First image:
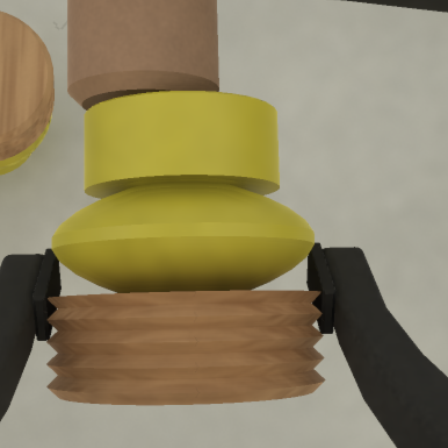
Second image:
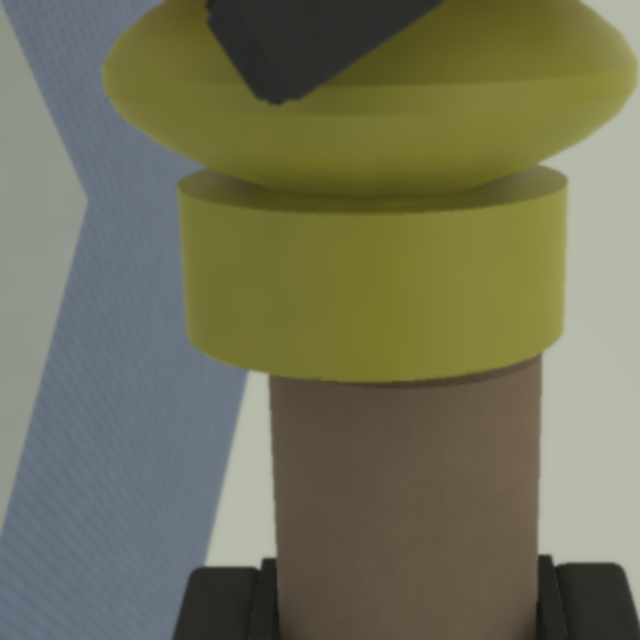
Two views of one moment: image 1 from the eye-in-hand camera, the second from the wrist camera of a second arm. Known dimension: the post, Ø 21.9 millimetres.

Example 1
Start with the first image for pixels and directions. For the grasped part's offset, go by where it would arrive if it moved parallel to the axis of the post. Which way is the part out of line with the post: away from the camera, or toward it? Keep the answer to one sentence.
It is out of line away from the camera.
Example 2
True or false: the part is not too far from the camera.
False
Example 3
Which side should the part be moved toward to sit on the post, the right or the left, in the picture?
left
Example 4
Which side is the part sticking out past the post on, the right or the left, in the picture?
right
